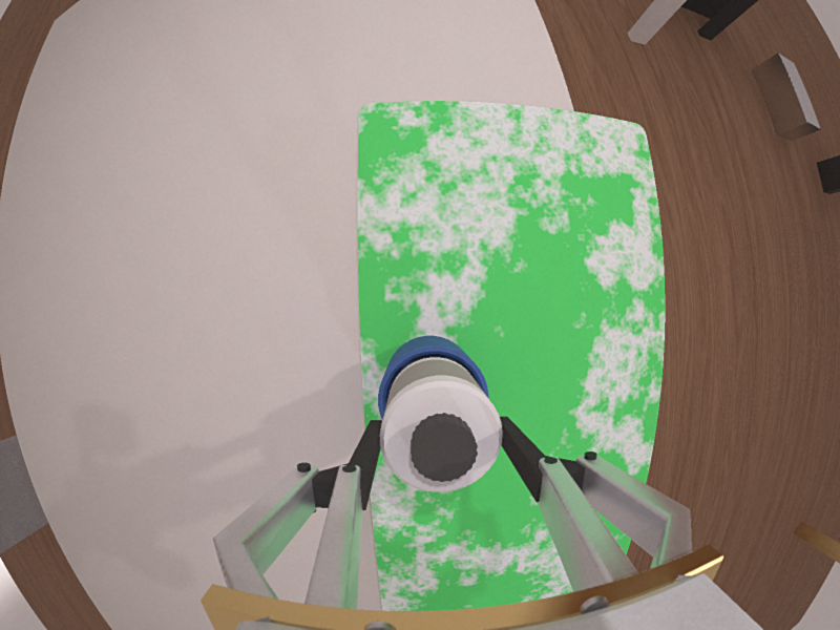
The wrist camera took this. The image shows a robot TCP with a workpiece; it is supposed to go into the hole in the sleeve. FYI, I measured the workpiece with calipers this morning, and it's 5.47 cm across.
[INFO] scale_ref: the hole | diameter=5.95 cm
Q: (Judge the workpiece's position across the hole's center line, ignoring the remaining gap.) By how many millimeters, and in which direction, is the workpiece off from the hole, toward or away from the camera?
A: 1.2 mm toward the camera
